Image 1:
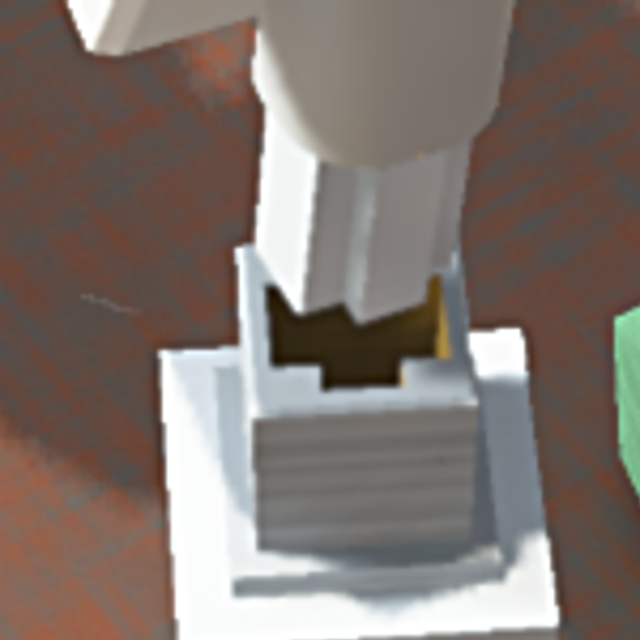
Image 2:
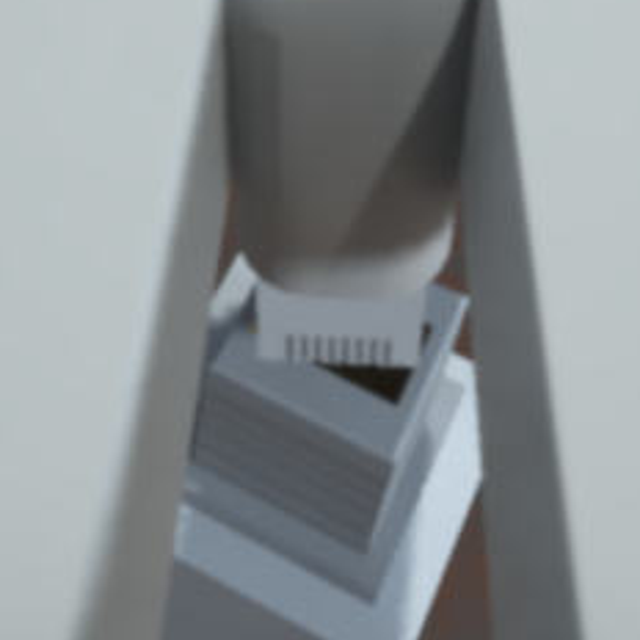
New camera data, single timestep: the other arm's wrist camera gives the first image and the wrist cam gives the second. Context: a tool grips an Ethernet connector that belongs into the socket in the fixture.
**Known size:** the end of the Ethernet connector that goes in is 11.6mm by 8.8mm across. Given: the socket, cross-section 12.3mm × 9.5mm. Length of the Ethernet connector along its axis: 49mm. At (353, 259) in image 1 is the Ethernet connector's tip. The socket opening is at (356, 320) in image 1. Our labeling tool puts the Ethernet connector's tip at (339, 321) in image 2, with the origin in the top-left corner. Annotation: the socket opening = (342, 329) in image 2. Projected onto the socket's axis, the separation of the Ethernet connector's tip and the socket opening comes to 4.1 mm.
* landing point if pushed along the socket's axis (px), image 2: (332, 350)
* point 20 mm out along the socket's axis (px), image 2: (379, 179)

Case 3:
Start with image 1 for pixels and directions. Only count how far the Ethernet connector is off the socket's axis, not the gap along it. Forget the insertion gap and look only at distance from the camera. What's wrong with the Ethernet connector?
Too far from the camera.

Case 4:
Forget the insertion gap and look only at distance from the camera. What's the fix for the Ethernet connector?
Move it toward the camera.

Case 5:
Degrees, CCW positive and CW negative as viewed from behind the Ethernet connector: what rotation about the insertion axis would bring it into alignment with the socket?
-22.6°
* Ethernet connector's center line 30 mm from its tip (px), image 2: (349, 80)
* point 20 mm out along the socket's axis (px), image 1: (358, 117)

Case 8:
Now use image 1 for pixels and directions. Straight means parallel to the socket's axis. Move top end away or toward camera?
toward

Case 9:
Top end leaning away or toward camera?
away
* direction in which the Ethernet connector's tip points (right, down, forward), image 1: [-0.08, 0.52, 0.85]
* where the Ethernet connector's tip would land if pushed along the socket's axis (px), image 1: (353, 299)
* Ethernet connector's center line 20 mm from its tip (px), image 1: (381, 31)
